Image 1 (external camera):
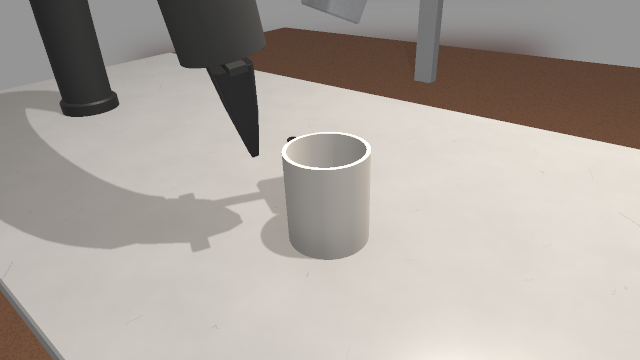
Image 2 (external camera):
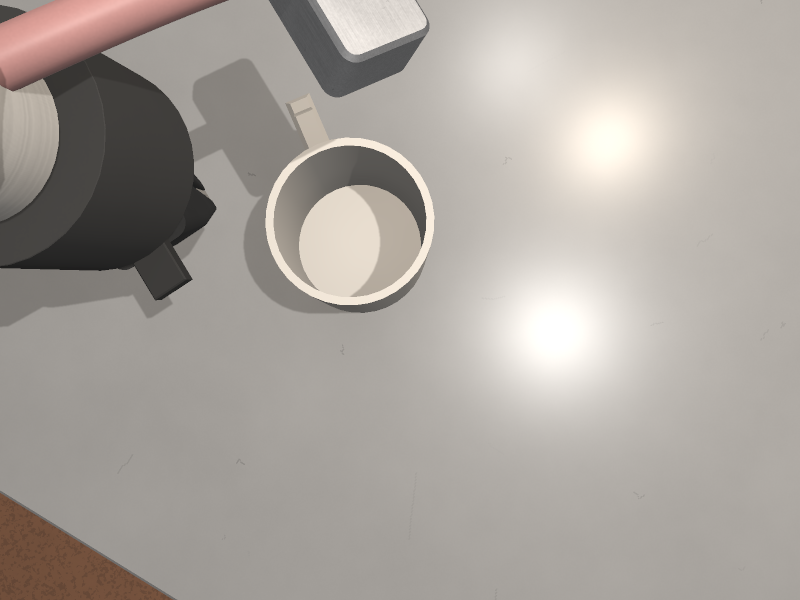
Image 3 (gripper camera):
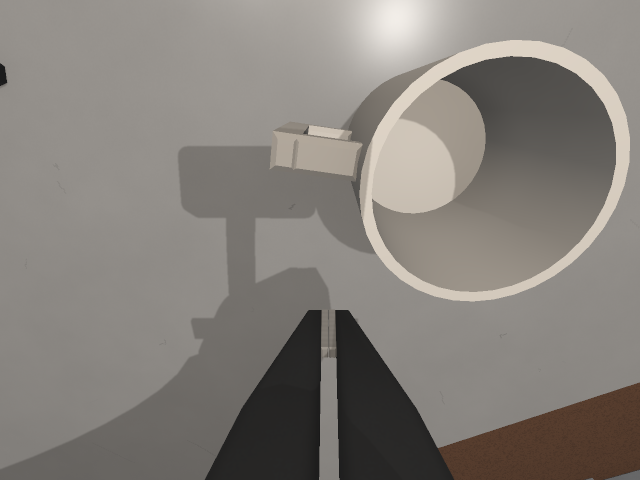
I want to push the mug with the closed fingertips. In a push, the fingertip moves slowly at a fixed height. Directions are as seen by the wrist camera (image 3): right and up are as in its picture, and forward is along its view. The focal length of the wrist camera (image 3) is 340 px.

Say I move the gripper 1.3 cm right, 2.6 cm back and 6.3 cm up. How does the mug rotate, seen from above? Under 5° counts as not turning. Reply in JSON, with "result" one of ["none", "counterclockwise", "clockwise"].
{"result": "clockwise"}

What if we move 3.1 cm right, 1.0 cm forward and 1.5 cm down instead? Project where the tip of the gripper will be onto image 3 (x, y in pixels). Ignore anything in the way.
(402, 345)

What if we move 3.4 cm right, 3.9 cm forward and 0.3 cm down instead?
(394, 303)

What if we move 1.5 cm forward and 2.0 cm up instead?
(327, 258)

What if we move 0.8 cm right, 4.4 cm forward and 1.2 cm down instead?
(342, 319)
